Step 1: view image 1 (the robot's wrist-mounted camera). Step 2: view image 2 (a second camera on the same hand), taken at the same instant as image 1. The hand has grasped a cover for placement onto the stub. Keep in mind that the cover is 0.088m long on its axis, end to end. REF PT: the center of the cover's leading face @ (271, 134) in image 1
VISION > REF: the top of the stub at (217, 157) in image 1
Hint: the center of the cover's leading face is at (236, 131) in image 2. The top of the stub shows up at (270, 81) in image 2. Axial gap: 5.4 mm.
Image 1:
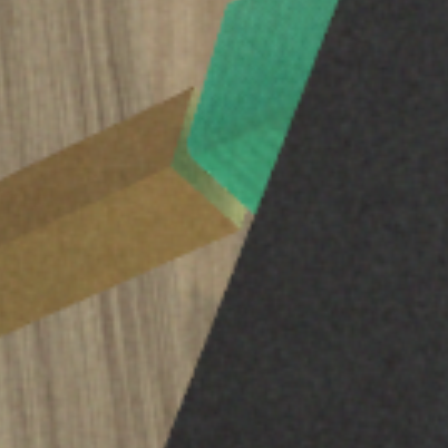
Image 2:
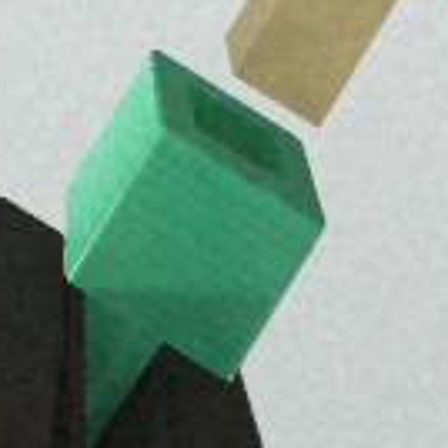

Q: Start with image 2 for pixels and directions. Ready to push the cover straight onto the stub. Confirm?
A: Yes. It's lined up and straight, so slide it straight on.
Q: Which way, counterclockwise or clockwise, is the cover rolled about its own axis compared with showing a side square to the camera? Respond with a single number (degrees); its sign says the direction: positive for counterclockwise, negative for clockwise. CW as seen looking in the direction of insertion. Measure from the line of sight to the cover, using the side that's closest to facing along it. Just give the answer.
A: -17
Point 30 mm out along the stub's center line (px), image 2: (93, 370)
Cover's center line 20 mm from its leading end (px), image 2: (117, 324)
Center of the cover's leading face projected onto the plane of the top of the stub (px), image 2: (267, 79)
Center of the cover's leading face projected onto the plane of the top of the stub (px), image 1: (219, 158)
